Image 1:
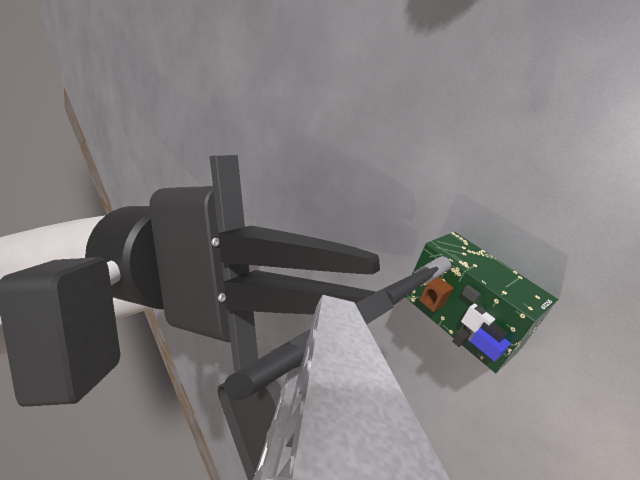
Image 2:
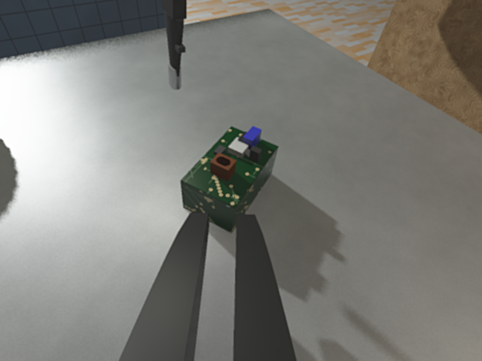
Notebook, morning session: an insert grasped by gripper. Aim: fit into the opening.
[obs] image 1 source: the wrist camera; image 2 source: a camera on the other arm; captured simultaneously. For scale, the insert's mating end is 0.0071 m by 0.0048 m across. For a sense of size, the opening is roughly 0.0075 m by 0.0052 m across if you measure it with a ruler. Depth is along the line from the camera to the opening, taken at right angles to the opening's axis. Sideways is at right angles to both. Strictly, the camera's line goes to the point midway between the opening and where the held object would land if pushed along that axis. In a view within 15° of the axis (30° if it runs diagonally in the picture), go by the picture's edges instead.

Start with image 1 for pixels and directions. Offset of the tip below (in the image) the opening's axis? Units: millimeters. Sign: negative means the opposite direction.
-8.1

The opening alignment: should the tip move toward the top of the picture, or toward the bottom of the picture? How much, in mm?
down, 8.1 mm

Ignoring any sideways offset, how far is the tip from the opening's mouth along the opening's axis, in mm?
24.8 mm

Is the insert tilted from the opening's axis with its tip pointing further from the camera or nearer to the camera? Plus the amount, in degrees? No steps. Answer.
nearer, 2°

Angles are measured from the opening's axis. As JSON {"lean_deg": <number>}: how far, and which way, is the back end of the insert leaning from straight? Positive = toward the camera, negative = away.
{"lean_deg": -2}

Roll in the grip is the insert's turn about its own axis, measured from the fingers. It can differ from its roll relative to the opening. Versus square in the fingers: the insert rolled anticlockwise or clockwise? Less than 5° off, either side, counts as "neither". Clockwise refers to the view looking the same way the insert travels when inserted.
clockwise

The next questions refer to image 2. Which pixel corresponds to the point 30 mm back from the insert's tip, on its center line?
(174, 16)

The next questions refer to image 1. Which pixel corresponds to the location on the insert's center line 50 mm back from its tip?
(324, 335)

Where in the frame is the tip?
(442, 264)

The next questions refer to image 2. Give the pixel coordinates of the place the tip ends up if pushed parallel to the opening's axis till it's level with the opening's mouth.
(178, 128)

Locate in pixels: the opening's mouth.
(223, 161)

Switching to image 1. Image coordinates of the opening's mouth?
(430, 297)

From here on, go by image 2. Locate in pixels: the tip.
(175, 86)

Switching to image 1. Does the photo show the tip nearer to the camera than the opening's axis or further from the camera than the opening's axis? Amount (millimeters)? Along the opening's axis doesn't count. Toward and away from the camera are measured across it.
nearer, 31.7 mm

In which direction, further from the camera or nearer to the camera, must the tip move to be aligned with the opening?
further

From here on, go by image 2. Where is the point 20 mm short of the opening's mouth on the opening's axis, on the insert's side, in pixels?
(225, 128)

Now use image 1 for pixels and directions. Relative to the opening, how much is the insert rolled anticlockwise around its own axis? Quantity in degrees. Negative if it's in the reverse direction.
-30

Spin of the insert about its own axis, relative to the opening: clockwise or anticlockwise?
clockwise

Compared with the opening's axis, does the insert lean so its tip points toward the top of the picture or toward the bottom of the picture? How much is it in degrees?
up, 3°

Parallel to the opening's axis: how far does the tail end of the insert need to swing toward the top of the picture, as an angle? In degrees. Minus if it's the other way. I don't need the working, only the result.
3

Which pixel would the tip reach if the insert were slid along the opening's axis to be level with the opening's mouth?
(481, 245)

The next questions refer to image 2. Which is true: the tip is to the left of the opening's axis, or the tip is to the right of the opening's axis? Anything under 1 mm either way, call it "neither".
left

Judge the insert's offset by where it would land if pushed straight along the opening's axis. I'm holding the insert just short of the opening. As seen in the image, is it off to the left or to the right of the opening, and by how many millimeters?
To the left, 21.7 mm
